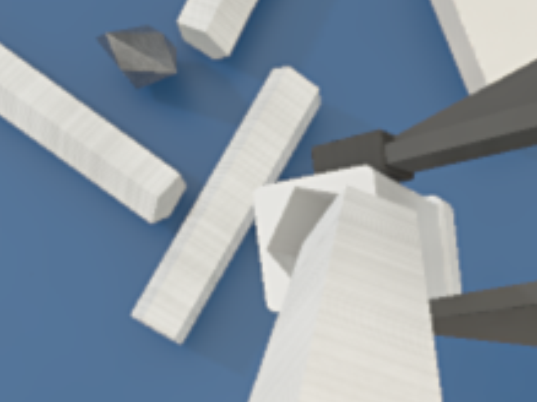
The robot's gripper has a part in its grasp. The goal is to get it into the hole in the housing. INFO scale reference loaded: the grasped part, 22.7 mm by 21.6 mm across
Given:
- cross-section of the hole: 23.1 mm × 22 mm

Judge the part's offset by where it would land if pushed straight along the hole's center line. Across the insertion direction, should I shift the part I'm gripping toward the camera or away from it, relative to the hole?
I should shift it away from the camera.
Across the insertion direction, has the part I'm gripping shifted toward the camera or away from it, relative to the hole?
It has shifted toward the camera.
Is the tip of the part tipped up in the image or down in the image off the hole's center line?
Up
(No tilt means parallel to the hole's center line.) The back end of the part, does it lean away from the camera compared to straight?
No
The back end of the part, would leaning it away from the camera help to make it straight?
Yes
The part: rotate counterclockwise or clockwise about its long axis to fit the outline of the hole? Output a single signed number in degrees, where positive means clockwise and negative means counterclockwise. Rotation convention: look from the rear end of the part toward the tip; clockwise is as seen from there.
-12
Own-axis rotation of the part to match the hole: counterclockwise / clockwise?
Counterclockwise
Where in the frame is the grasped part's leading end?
(364, 246)
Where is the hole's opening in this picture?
(318, 240)
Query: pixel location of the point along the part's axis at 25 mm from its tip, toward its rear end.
(361, 281)
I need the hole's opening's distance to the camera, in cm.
19.7 cm
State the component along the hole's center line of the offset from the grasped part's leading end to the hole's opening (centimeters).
0.77 cm
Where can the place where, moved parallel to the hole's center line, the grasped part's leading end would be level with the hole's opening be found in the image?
(377, 250)
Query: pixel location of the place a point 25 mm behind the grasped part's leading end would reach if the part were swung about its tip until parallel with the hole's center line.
(313, 230)
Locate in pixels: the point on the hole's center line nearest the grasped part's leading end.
(303, 236)
